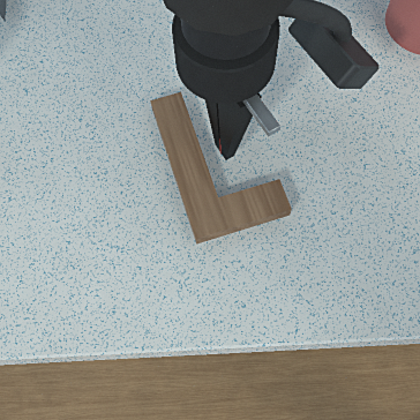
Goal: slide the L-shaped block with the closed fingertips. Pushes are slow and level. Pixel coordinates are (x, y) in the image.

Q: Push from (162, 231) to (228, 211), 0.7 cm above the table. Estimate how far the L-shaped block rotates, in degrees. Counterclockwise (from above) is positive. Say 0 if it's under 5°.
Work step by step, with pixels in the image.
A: In the image, it goes mostly right.
The center of mass is at (206, 176).
The push's line passes below the center of mass.
Pushing right, below the center of mass, turns it counterclockwise.
Answer: 24
